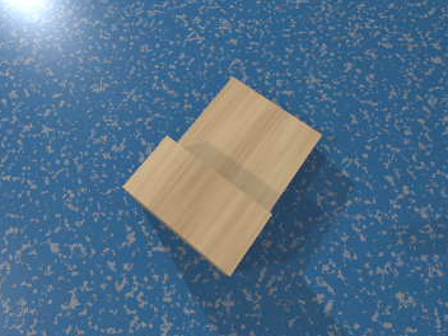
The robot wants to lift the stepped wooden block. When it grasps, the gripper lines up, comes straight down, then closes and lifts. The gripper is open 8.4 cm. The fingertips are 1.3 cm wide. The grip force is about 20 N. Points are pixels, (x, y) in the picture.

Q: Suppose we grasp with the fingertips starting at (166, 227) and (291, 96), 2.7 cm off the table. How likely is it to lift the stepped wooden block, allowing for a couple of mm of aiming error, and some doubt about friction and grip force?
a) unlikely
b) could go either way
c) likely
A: b
